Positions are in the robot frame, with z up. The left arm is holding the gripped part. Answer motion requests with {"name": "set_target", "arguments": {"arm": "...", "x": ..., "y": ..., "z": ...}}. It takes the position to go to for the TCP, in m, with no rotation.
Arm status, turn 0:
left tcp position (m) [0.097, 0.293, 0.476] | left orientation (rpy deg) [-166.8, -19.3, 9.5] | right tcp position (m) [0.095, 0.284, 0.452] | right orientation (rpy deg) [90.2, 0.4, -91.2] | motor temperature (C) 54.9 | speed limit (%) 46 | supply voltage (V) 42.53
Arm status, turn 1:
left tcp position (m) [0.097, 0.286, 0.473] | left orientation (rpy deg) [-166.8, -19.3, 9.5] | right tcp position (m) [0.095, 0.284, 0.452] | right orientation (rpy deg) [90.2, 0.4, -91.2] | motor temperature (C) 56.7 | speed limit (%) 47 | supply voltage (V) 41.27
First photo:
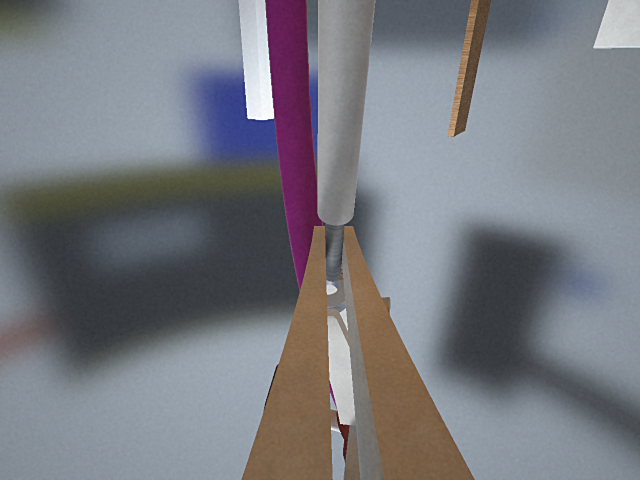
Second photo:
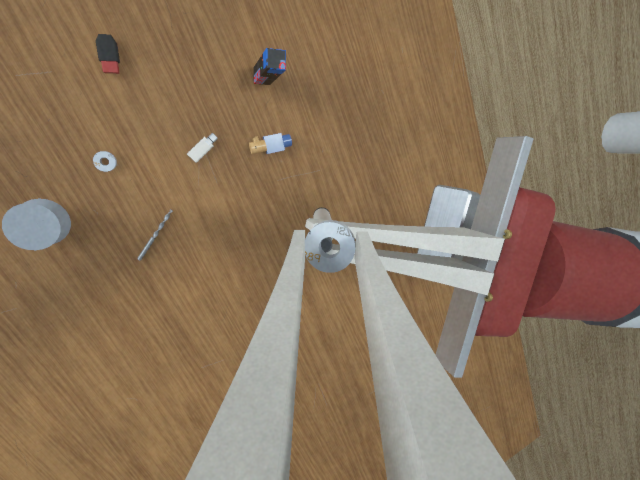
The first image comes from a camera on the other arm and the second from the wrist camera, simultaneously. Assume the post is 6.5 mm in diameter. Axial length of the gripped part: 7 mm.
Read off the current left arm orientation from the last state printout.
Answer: [-166.8, -19.3, 9.5]
